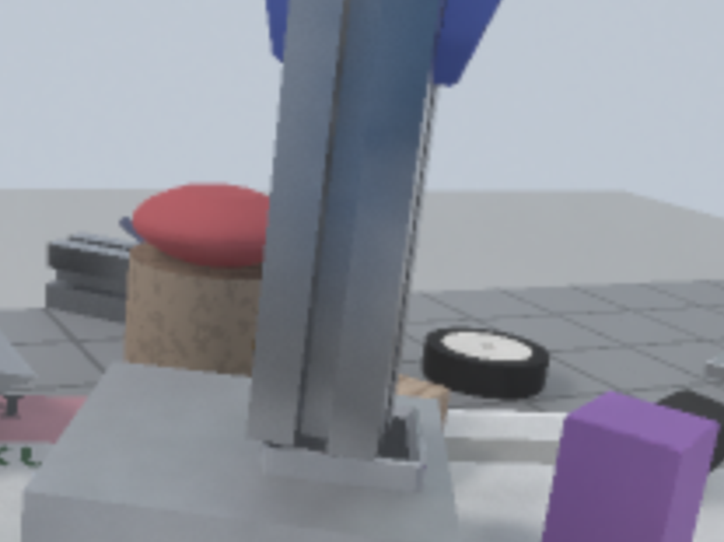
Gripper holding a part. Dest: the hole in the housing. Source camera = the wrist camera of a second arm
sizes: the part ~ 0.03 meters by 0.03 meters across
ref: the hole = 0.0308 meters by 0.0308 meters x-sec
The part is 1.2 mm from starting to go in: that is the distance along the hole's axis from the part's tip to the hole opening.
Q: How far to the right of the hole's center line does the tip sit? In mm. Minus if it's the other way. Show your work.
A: Tip at [322, 427], hole at [345, 425]
Gap along the axis ≈ 1.2 mm
Pushed straight in, it lands at [321, 432]
Its miss has a component of 22.6 px to the left
Scale that way ≈ 4.17 px/mm
Offset = 22.6 / 4.17 = 5.4 mm
=> -5.4
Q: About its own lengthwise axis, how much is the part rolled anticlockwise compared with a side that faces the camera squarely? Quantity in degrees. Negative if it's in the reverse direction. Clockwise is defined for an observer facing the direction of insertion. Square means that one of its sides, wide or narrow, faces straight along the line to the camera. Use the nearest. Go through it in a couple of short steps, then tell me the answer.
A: Across its tip, its midline runs from [261, 416] to [384, 439]
Square to the camera, that would run from [259, 419] to [385, 435]
So it's rolled about 8° clockwise
=> -8
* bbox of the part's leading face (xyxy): [245, 396, 393, 462]
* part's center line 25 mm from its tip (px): [334, 327]
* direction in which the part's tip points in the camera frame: [-0.09, 0.95, 0.30]
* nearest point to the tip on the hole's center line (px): [345, 420]
